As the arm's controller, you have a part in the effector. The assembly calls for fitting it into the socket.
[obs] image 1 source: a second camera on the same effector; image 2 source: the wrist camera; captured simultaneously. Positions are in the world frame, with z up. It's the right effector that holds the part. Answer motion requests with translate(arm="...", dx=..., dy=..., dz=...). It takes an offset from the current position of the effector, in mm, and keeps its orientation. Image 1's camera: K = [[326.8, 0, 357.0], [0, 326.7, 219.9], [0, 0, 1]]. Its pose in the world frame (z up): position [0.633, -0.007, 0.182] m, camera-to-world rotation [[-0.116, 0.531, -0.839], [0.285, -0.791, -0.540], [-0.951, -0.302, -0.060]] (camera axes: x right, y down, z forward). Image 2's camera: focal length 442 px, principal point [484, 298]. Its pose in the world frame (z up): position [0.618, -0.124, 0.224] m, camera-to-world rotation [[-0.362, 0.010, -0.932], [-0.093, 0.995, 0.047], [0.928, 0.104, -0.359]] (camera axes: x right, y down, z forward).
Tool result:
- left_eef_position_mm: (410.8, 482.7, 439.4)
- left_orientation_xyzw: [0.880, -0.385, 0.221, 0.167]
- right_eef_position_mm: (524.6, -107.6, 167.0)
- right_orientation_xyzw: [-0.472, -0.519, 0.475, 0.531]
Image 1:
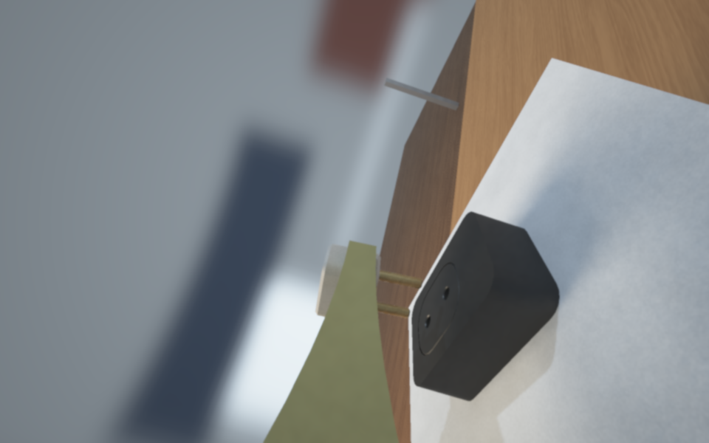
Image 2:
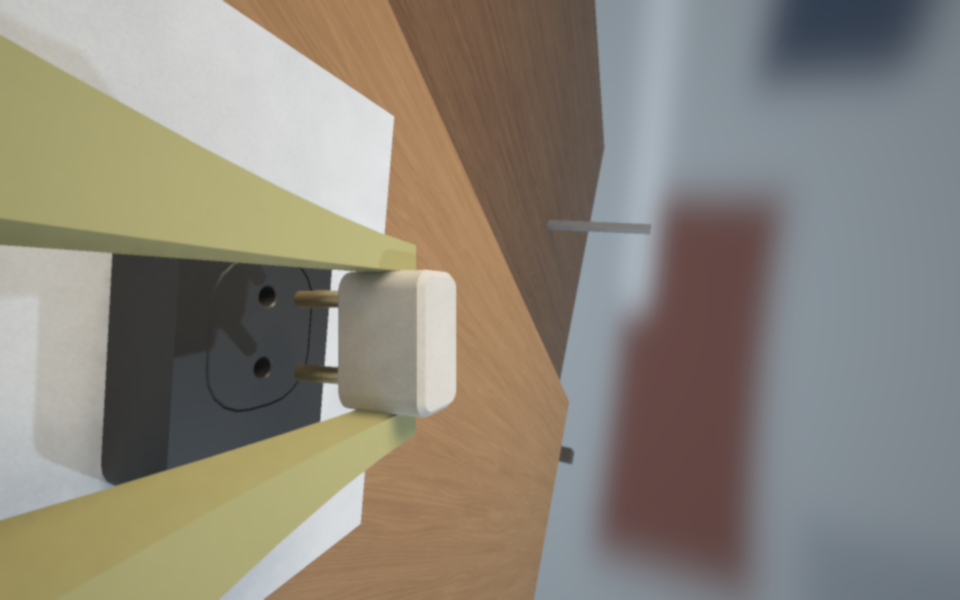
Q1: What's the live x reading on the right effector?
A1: 524.6 mm
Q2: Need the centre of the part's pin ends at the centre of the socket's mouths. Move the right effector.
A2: translate(arm="right", dx=1.5, dy=0.2, dz=-9.8)
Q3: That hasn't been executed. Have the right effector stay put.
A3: translate(arm="right", dx=0.0, dy=0.0, dz=0.0)
